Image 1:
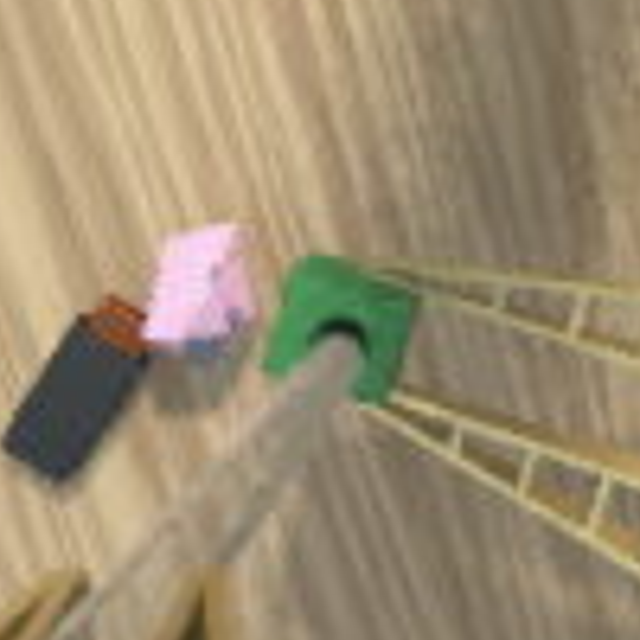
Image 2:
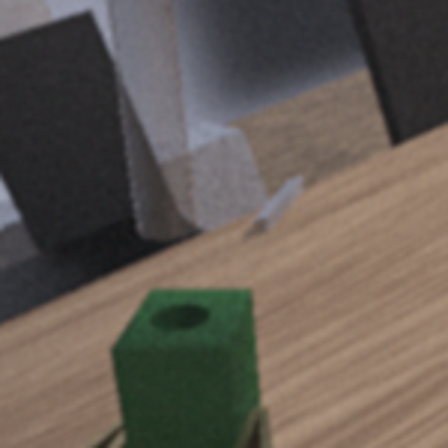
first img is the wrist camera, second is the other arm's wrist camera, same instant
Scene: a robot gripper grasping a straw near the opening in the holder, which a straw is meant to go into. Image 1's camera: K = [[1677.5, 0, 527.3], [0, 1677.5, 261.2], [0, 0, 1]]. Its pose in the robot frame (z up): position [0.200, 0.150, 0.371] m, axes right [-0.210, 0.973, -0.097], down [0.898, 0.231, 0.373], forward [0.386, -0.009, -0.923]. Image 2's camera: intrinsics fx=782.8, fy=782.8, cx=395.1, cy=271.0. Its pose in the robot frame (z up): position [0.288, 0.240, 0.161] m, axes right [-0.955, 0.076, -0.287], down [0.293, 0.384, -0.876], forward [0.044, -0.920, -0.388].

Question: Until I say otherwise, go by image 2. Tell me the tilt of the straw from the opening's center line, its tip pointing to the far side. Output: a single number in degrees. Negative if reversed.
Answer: 0

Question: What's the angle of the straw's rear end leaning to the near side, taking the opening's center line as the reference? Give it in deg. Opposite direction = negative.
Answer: 0

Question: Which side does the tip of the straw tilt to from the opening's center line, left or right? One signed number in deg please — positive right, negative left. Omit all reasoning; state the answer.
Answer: 0

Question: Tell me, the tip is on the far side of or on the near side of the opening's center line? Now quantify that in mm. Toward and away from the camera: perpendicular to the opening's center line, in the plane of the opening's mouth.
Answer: Near side, 1.4 mm

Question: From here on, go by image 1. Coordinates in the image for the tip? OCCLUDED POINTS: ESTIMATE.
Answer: (336, 361)

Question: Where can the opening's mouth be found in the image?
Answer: (340, 345)

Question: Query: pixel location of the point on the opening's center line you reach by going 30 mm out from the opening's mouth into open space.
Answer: (315, 375)

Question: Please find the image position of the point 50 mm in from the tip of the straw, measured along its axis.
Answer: (288, 423)

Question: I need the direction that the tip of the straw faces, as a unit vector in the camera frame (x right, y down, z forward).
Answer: [0.01, -0.11, 0.99]

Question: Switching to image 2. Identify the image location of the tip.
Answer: (168, 229)

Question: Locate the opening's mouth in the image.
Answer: (180, 316)

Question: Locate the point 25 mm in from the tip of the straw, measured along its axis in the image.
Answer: (148, 67)

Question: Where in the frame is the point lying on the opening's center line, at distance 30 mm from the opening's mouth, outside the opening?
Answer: (158, 140)

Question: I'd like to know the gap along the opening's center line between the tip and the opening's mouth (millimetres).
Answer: 16.1 mm

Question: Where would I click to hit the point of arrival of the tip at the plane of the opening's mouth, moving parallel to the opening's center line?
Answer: (179, 320)

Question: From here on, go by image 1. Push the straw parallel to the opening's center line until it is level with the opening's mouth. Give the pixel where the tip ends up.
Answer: (348, 346)
